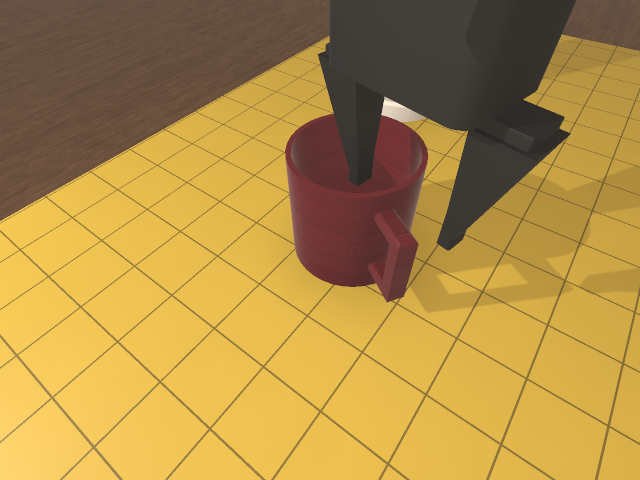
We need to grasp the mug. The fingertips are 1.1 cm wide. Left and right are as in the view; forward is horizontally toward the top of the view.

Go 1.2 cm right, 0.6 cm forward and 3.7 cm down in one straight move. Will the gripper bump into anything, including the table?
No
